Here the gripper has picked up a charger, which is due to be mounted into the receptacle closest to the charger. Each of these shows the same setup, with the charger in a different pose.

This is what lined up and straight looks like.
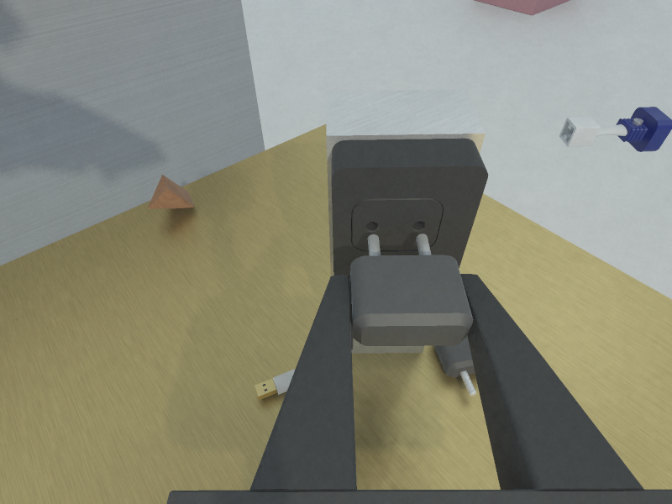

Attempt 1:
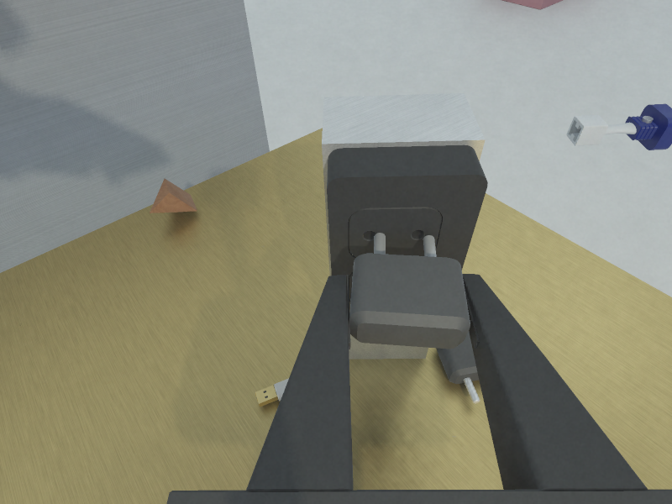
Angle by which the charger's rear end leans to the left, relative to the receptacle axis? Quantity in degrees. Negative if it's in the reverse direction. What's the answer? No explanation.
5
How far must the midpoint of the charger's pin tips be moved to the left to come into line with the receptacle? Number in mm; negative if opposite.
3.9
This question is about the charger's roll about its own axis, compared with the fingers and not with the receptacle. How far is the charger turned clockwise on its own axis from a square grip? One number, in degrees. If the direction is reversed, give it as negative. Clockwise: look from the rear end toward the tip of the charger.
0
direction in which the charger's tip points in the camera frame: [0.09, -0.74, 0.67]

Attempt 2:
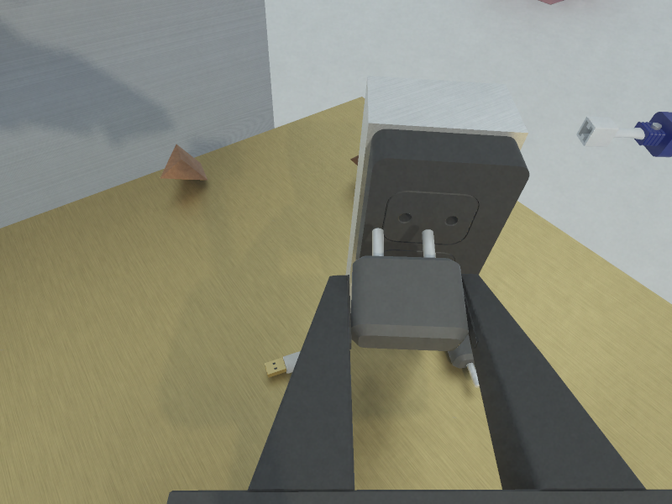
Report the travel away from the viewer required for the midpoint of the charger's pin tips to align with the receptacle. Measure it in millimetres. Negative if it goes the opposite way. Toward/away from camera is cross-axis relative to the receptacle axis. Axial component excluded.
5.1
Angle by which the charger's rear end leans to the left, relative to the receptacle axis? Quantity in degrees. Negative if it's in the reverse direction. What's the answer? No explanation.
2
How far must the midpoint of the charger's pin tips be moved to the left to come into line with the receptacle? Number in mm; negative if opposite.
-10.5
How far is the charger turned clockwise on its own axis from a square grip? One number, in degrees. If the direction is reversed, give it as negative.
0
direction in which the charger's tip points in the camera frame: [0.05, -0.85, 0.52]
